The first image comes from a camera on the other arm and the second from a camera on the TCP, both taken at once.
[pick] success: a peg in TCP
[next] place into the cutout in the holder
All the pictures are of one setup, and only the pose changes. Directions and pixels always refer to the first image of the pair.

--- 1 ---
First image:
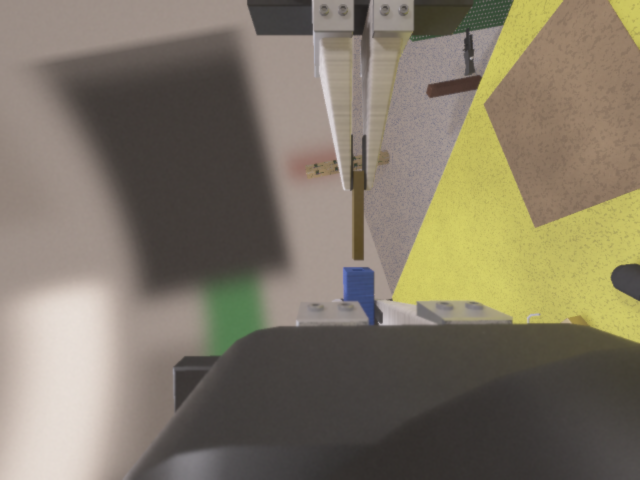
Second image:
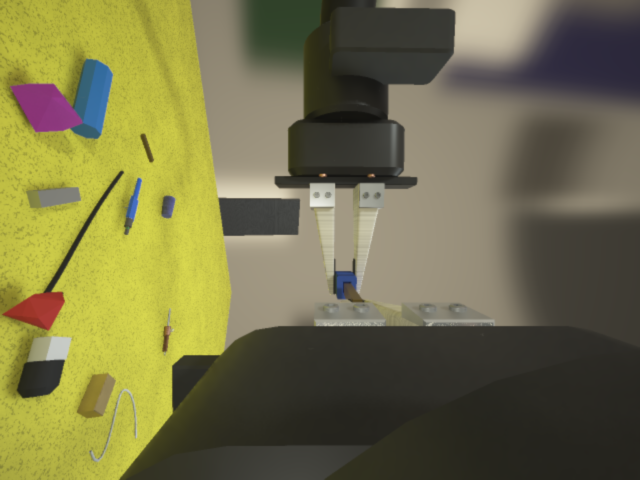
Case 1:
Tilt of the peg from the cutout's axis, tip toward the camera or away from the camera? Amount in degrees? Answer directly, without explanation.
0 degrees

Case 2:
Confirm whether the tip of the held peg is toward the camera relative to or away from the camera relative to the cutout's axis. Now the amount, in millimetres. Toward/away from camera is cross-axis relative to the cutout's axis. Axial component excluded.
0 mm

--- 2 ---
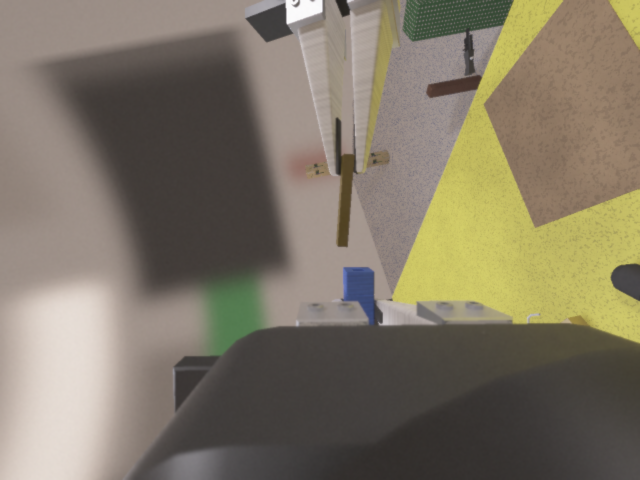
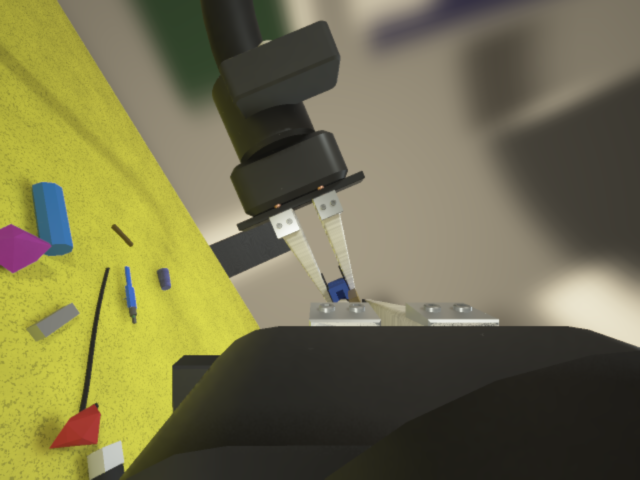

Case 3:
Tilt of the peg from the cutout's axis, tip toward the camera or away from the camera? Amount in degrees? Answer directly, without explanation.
away, 7 degrees

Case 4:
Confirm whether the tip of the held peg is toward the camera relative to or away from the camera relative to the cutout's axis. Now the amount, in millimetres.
toward, 2 mm
